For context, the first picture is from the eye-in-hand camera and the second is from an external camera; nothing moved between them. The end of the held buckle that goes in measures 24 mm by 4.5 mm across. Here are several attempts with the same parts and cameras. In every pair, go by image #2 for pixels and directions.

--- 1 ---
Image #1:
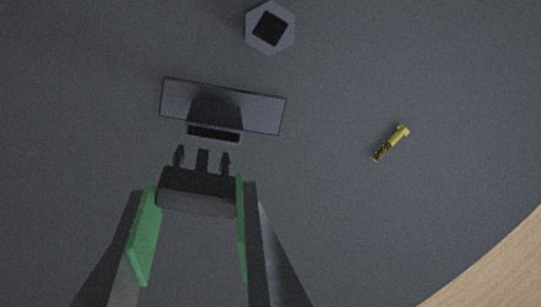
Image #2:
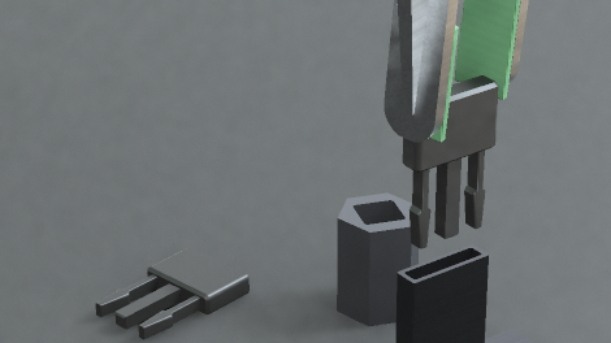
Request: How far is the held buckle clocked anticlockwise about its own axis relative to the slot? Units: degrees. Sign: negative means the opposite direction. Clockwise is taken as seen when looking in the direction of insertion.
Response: 0
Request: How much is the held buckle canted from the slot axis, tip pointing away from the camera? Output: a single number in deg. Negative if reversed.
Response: 0
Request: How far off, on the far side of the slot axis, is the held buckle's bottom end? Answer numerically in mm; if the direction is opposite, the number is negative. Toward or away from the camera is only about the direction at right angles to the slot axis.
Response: -5.9
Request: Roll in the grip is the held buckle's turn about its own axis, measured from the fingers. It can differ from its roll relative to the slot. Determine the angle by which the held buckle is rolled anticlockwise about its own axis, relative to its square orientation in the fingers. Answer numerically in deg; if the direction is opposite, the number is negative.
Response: -17
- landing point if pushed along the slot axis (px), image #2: x=444, y=274

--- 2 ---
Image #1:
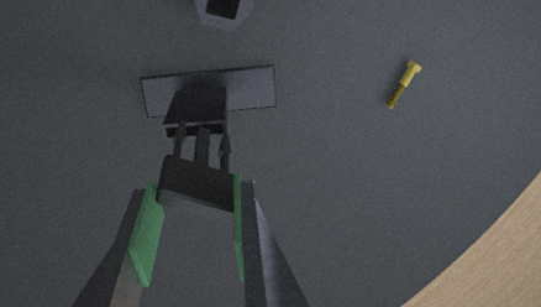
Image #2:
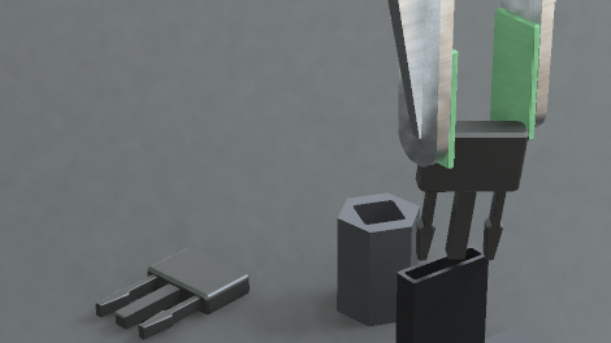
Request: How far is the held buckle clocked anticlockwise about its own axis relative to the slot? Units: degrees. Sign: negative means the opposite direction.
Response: -28
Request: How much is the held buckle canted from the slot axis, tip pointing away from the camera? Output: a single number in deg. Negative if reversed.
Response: 8
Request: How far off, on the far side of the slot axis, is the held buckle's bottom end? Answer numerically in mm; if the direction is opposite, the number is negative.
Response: 2.5
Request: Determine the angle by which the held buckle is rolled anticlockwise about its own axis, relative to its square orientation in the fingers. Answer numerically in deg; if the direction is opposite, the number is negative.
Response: -29
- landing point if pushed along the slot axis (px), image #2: x=454, y=259

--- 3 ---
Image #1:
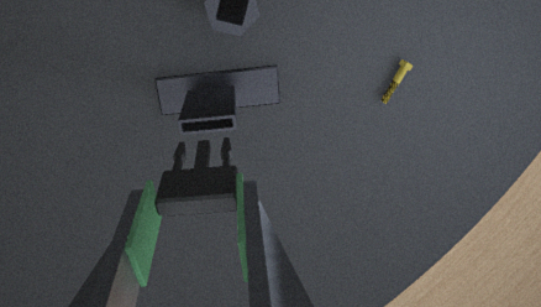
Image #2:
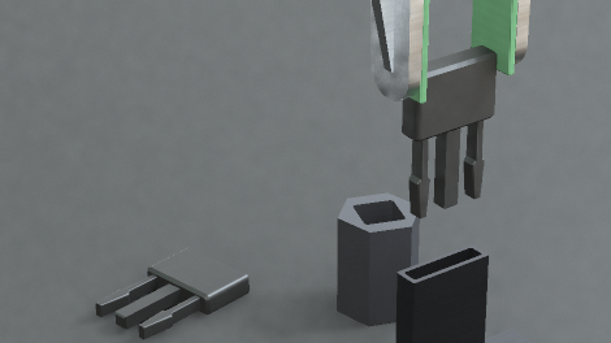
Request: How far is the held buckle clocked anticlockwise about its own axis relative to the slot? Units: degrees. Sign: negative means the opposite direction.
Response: 0
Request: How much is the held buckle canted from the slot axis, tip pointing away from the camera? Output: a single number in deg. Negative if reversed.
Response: 0
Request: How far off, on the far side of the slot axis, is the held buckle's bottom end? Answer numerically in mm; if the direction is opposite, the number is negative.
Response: 0.0
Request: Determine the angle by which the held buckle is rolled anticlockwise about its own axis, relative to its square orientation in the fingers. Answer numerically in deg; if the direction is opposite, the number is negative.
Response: 0
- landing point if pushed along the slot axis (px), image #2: x=443, y=263

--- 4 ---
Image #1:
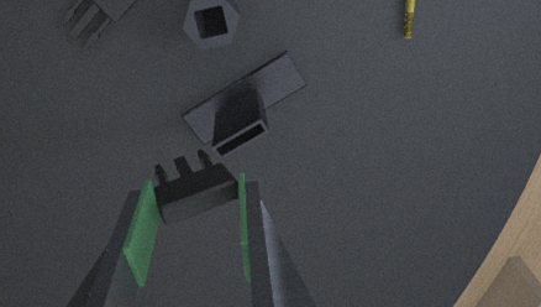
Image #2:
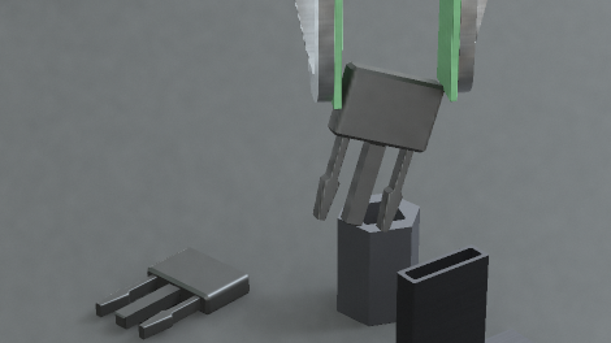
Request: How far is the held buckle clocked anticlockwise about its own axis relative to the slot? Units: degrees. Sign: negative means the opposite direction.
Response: -19
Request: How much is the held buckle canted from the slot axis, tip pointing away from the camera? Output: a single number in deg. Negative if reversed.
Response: -13
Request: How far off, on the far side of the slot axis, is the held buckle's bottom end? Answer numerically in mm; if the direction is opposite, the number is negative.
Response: -5.5
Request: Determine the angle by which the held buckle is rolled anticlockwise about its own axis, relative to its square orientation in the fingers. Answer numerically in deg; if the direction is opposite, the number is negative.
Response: 9
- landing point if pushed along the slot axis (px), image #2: x=350, y=270

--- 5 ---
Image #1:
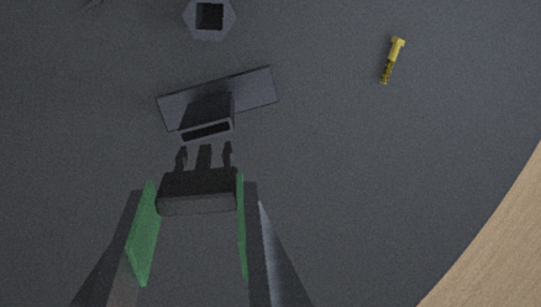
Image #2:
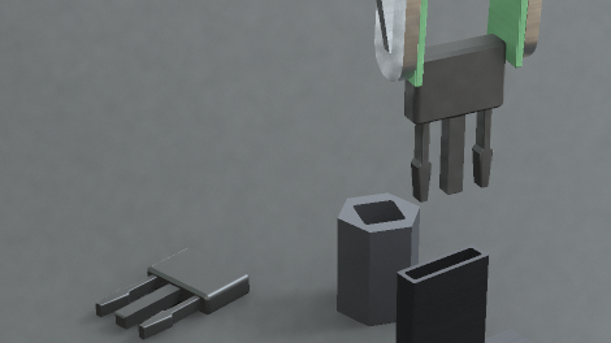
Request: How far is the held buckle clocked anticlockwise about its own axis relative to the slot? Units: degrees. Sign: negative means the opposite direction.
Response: -10
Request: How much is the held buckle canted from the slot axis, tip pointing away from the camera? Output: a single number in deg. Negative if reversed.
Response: 0
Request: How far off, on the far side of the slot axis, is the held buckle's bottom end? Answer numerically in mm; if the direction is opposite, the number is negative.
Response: 2.4
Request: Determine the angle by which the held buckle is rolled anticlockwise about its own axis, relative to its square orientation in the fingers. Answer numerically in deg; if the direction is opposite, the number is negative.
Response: 1
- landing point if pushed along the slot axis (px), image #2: x=448, y=259

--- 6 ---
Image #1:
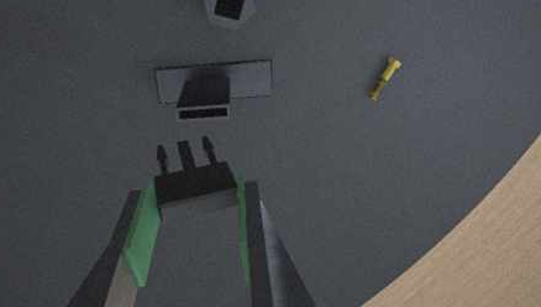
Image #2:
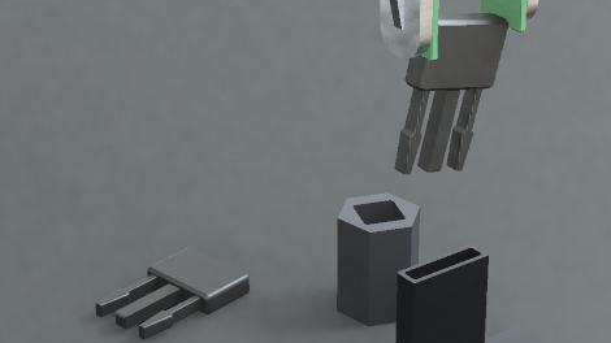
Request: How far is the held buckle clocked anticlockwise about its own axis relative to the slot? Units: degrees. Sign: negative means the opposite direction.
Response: 2
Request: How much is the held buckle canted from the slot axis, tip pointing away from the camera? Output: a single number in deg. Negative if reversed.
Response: -9
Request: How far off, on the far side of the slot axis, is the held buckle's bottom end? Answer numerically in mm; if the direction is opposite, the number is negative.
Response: -4.0
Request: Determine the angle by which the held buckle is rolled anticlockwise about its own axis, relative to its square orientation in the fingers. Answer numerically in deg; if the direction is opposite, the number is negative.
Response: 0
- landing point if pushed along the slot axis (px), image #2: x=425, y=270
